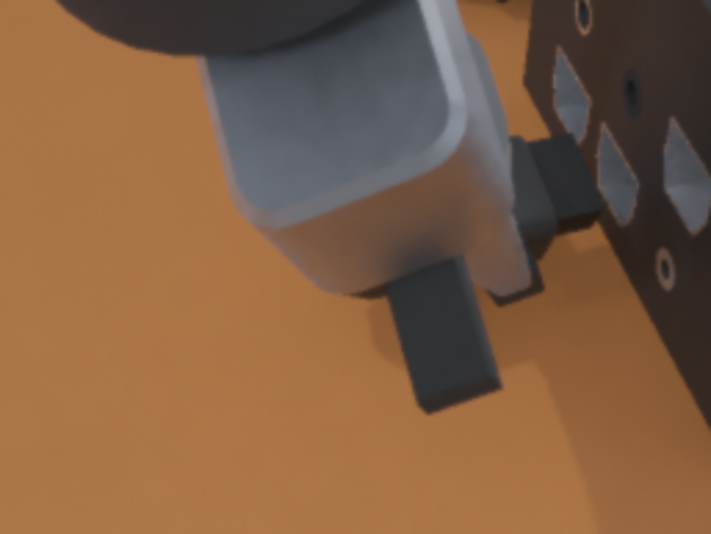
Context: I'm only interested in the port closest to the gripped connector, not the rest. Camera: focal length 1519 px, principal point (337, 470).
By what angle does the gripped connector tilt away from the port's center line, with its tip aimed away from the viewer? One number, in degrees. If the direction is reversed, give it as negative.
6
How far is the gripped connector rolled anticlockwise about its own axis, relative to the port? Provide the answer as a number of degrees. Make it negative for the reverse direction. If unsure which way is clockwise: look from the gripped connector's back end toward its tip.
-20
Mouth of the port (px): (615, 180)
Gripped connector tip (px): (579, 186)
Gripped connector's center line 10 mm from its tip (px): (532, 197)
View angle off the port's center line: 69°
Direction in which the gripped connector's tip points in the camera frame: [0.94, -0.25, 0.25]
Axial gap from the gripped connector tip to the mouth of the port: 8.1 mm
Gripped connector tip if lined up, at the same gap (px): (576, 187)
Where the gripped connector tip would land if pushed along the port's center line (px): (618, 180)
